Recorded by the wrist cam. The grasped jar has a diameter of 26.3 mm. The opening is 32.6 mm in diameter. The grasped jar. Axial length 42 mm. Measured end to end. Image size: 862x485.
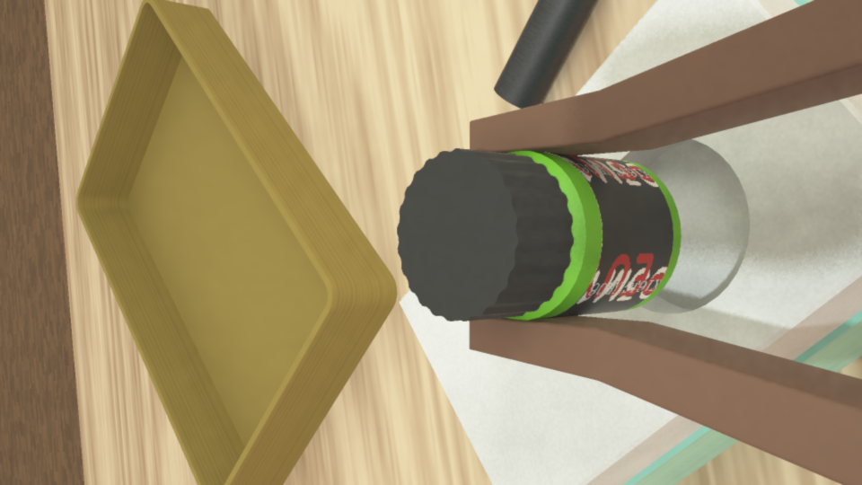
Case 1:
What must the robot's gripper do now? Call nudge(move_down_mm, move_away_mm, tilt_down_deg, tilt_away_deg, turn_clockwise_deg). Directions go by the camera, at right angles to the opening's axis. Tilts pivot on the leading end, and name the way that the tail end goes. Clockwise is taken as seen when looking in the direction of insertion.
nudge(-2.0, -1.8, 0, 0, 0)
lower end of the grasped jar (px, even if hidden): (621, 235)
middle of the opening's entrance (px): (666, 225)
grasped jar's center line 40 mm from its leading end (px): (460, 235)
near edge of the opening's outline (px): (749, 225)
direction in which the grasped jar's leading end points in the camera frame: [0.73, 0.00, 0.69]
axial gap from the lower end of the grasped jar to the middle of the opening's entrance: 11.6 mm
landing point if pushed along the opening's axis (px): (657, 235)
